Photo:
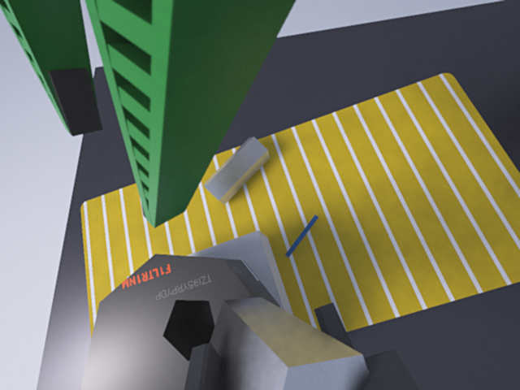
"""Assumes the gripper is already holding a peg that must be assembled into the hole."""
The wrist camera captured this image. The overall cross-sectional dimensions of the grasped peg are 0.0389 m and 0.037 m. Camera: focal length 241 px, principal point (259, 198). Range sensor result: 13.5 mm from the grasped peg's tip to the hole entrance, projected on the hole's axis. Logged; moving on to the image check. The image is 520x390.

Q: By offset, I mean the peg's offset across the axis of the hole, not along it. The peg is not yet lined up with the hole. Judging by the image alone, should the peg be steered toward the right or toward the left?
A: Toward the left
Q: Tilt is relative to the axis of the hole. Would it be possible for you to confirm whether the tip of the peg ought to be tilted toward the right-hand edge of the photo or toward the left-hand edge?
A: It ought to be tilted toward the right-hand edge.
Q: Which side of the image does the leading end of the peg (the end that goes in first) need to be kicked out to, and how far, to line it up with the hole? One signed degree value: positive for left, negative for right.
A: -28°
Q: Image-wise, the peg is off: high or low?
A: High
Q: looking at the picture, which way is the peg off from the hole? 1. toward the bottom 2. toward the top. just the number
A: 2
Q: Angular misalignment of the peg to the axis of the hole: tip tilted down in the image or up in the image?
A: up
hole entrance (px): (190, 326)
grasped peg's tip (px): (242, 327)
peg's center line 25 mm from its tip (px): (255, 343)
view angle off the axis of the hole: 27 degrees
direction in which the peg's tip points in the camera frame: [-0.33, 0.19, 0.92]
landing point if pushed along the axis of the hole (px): (247, 322)
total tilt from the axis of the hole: 29 degrees
